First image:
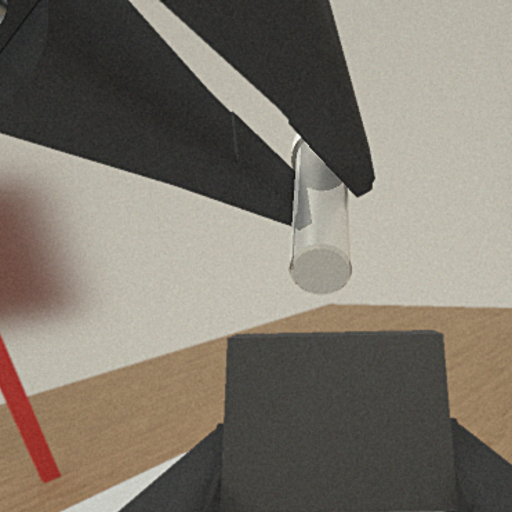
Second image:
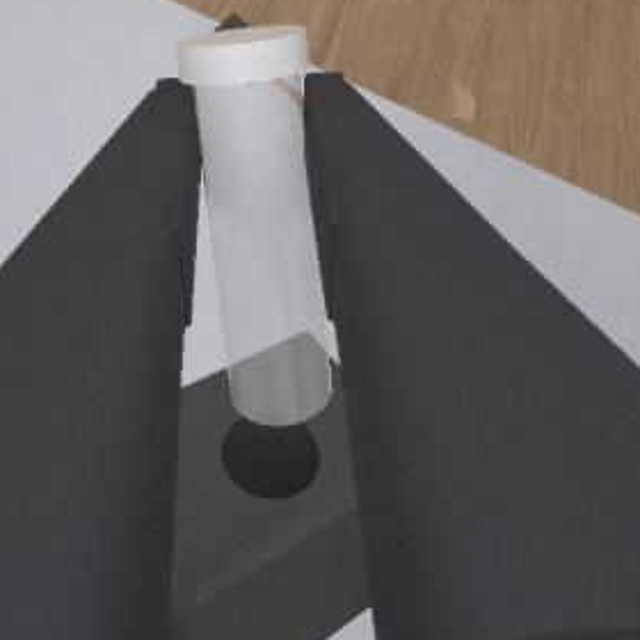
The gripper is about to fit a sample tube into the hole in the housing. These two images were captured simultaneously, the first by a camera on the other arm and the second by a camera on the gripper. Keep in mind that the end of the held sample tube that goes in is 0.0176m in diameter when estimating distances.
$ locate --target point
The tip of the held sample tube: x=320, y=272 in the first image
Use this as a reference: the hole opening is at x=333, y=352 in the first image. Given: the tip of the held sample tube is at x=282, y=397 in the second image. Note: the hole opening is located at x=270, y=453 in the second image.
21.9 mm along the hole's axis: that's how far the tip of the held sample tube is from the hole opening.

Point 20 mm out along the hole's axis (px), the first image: x=331, y=287

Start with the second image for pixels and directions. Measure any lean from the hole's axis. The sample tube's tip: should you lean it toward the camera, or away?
away

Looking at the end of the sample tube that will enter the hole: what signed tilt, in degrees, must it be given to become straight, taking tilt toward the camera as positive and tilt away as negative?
-14.7°
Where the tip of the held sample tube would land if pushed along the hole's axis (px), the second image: x=272, y=480

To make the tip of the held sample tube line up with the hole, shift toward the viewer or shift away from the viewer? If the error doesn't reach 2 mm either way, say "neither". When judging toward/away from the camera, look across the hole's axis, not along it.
Away

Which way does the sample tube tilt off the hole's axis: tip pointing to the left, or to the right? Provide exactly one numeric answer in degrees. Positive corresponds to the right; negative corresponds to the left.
+12.1

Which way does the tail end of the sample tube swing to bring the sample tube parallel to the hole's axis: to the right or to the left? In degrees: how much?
Right, 12.1°
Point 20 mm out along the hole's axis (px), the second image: x=279, y=378
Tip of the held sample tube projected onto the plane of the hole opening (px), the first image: x=321, y=345
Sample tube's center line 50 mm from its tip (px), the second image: x=250, y=119
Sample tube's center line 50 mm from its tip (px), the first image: x=321, y=174

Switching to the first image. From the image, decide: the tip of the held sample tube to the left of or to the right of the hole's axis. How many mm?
Left, 3 mm

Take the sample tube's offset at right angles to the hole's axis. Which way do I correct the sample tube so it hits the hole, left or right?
right
